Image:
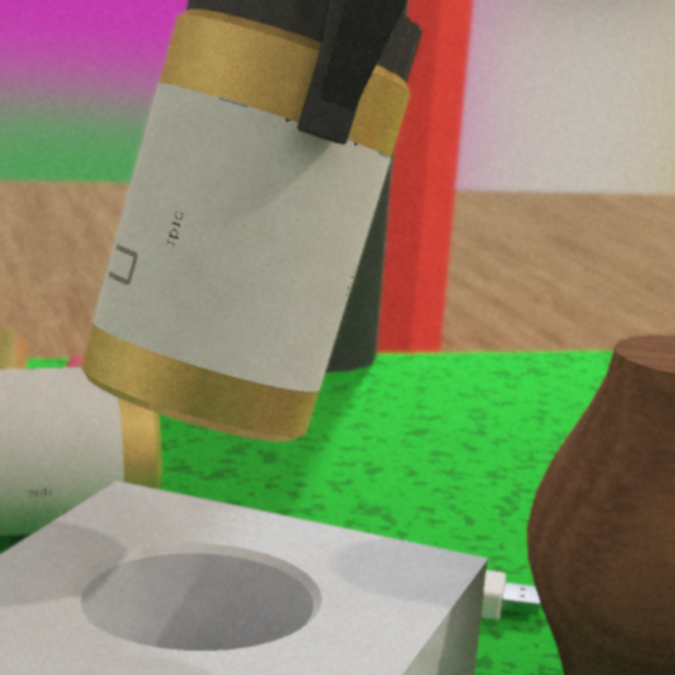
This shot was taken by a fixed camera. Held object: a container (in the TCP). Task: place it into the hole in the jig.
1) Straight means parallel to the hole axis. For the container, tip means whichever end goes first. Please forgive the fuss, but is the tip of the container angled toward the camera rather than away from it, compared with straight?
Yes
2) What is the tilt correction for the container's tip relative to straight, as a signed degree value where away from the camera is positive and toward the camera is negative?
+10°
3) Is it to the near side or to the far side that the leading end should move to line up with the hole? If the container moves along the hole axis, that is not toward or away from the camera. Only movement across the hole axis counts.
near side
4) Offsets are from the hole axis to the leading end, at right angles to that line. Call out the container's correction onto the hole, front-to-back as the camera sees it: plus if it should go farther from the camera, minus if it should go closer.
-10.6 mm
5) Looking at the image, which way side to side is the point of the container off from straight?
Left
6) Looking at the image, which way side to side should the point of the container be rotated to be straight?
Right
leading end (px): (192, 406)
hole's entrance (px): (198, 592)
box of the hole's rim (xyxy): [81, 546, 313, 646]
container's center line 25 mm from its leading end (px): (221, 306)
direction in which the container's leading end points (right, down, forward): [-0.30, 0.94, 0.18]
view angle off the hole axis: 64°
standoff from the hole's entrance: 44.4 mm
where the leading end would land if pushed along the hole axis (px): (187, 574)
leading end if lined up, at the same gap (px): (203, 420)
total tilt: 17°
